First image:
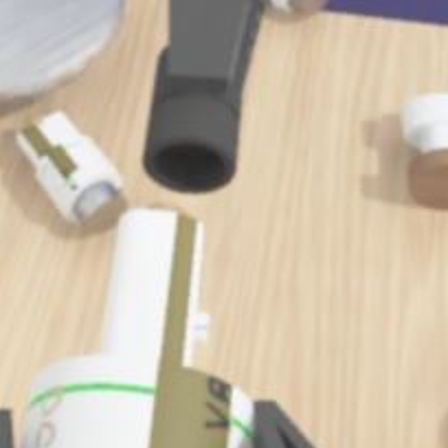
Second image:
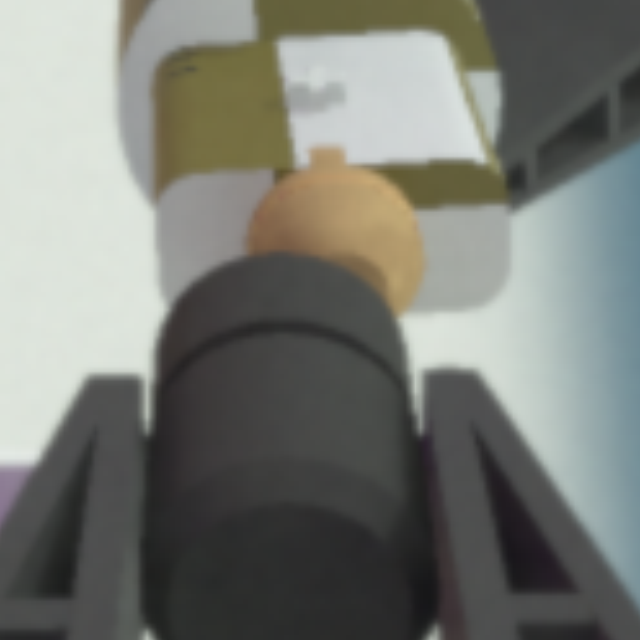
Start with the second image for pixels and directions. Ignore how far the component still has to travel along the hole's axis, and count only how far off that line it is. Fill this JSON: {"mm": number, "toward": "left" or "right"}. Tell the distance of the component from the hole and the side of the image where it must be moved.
{"mm": 4, "toward": "left"}

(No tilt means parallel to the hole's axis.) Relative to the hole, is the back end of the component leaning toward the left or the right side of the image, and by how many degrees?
Toward the left side, 2.5 degrees

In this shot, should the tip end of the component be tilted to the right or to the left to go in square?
It should be tilted to the left.

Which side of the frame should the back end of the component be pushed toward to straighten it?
Right

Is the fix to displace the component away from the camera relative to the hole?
No

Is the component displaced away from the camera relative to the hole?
Yes

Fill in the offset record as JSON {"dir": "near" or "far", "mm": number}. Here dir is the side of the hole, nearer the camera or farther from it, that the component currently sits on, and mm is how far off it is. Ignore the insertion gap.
{"dir": "far", "mm": 2}
